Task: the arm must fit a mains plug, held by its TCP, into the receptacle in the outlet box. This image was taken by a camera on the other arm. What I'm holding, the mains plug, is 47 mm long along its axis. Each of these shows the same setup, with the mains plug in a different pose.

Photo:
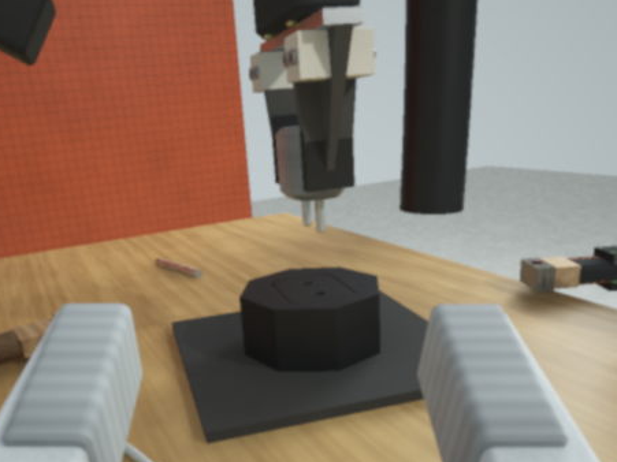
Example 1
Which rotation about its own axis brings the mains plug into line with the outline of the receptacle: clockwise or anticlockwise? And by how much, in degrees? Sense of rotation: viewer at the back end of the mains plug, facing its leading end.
Clockwise, 1.0 deg
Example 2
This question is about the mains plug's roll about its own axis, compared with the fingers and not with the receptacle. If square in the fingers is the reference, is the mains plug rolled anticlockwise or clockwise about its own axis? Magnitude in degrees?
0.0 deg
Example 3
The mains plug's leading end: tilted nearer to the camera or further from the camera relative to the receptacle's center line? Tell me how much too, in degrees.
Nearer, 1.6 deg

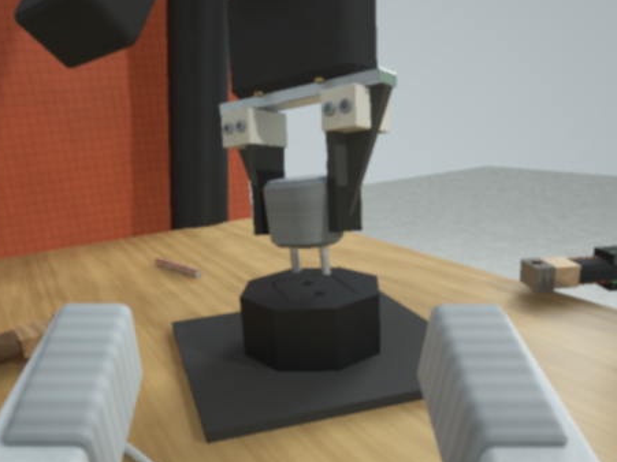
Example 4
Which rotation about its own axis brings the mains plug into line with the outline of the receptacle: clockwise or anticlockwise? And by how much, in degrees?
Clockwise, 32.5 deg
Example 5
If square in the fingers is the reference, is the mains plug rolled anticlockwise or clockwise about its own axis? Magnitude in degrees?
Clockwise, 6.2 deg
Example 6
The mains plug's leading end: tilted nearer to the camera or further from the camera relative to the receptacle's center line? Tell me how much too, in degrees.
Nearer, 3.0 deg

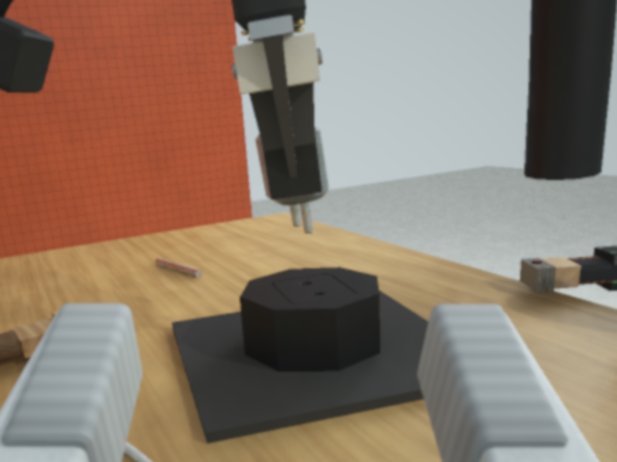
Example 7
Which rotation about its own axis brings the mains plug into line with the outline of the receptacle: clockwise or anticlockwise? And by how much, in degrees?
Anticlockwise, 0.8 deg
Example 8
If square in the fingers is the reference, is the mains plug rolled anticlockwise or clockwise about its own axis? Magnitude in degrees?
Anticlockwise, 16.6 deg
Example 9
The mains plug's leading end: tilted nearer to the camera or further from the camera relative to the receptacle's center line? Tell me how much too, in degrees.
Further, 1.6 deg

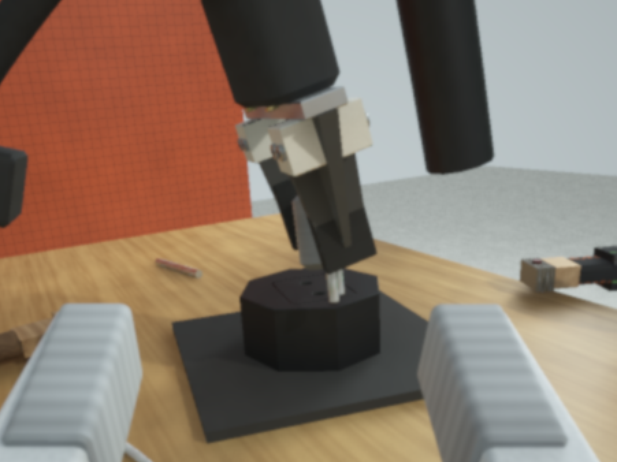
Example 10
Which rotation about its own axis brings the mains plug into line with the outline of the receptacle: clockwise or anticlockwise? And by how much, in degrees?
Anticlockwise, 27.8 deg
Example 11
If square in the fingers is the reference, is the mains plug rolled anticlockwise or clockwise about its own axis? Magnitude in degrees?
Clockwise, 27.7 deg
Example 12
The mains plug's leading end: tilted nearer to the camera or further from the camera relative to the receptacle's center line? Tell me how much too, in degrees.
Nearer, 9.7 deg

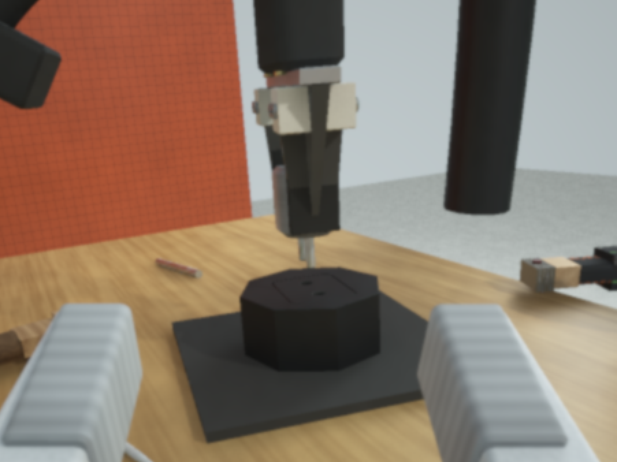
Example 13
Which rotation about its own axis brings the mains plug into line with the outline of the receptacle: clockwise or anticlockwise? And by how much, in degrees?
Anticlockwise, 6.6 deg
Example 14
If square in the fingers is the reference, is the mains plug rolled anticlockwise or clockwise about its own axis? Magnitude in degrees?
0.0 deg
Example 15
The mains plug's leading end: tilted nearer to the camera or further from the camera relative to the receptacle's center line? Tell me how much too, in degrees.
Nearer, 3.1 deg

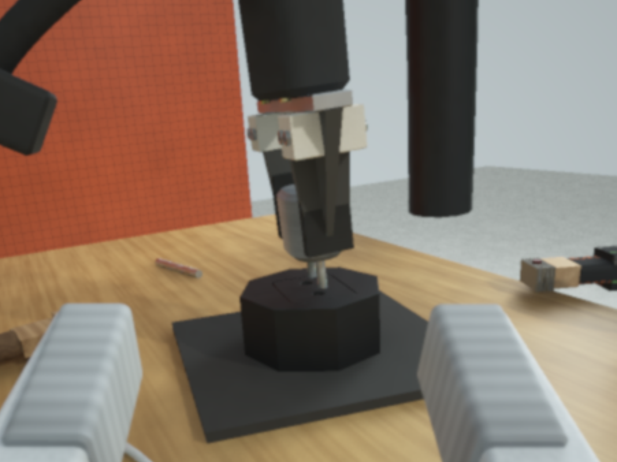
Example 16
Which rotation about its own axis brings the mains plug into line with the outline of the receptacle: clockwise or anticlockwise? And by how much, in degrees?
Anticlockwise, 3.5 deg
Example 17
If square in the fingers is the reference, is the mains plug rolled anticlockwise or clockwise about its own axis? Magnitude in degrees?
Clockwise, 3.5 deg
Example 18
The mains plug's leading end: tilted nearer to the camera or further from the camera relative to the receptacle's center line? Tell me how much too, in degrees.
Further, 1.0 deg
